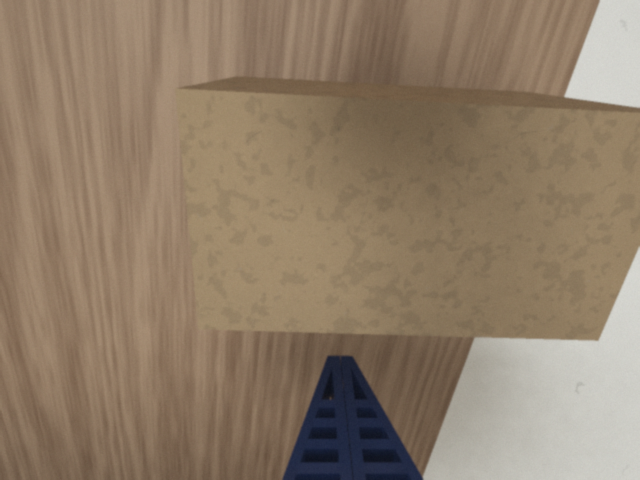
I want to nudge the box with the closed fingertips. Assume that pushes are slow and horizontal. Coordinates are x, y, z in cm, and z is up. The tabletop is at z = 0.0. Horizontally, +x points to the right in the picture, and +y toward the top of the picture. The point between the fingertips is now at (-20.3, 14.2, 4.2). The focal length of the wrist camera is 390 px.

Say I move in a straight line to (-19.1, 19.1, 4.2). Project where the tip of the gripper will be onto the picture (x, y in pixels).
(389, 224)

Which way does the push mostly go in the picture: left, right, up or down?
up

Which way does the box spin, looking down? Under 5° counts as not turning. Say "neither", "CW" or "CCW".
neither
